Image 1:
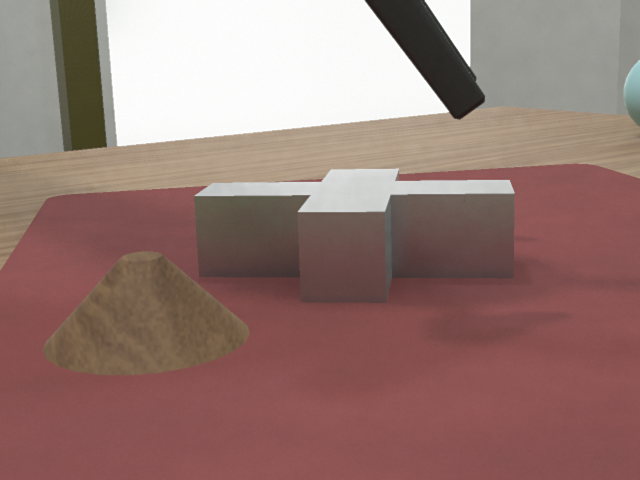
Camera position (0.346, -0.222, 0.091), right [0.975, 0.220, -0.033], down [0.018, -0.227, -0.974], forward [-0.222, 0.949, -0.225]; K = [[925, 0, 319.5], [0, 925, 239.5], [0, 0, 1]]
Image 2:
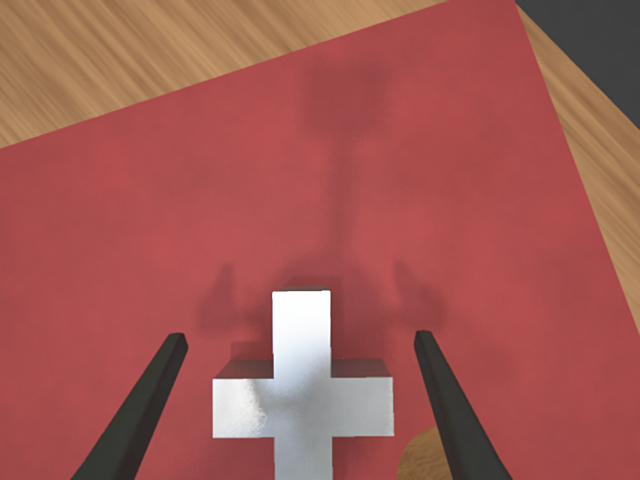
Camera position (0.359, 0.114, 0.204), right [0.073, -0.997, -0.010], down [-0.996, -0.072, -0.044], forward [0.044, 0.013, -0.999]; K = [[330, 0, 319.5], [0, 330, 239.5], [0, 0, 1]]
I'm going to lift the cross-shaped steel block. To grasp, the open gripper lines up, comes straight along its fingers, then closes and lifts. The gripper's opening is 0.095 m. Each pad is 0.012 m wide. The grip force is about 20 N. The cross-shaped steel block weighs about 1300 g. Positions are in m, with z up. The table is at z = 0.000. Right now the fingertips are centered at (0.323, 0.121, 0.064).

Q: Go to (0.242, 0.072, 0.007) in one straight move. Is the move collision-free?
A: No
